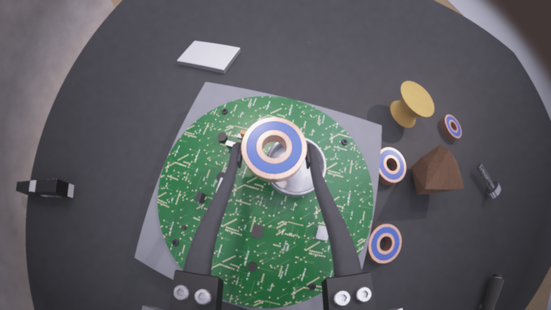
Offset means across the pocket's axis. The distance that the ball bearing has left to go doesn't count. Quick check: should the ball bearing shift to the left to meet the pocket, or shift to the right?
It should shift to the right.
